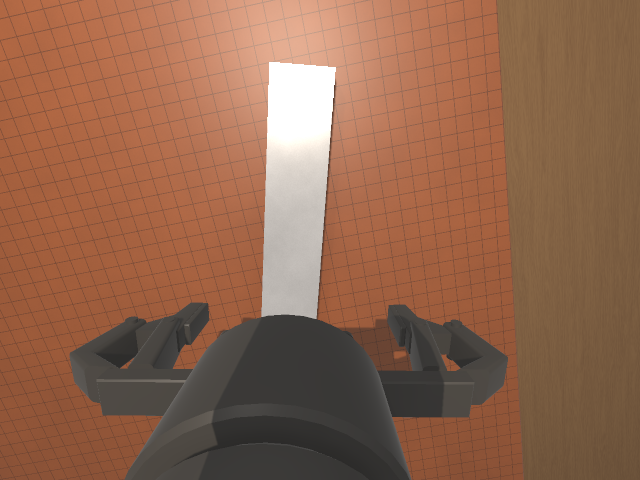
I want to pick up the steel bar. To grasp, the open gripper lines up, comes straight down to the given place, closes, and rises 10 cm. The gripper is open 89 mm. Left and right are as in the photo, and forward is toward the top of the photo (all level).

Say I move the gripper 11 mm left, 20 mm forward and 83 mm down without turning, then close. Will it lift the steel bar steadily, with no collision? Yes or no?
Yes

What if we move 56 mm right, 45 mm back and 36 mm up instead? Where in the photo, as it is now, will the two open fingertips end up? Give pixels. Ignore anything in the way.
(323, 451) and (538, 452)

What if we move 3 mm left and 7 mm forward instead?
(202, 298) and (383, 301)

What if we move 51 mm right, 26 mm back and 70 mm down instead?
(313, 301) and (430, 302)

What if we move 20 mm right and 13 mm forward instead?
(248, 286) and (429, 288)
